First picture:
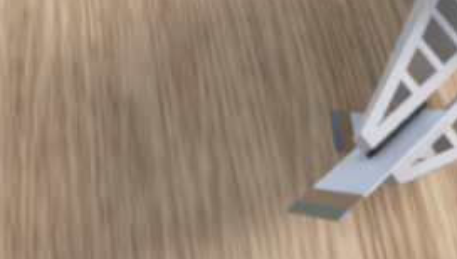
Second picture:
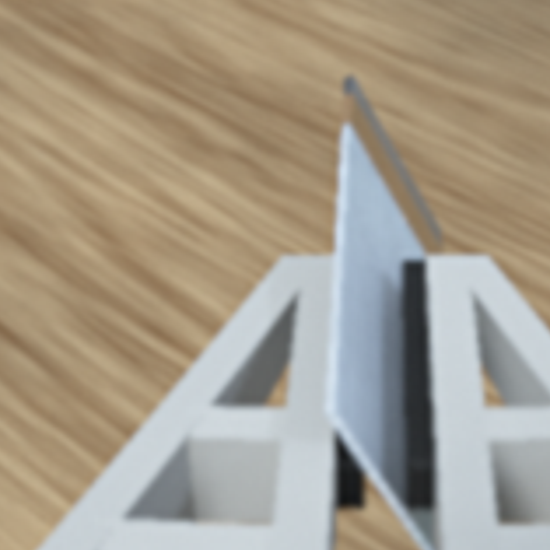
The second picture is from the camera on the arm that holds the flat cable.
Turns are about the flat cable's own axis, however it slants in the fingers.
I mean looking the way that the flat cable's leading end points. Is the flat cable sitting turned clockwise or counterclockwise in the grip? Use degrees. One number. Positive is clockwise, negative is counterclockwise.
-26.5

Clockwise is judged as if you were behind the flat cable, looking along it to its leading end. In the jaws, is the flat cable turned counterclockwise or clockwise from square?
counterclockwise

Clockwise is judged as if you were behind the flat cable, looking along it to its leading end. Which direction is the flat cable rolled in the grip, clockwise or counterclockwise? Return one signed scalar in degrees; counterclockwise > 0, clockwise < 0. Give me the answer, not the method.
+26.5
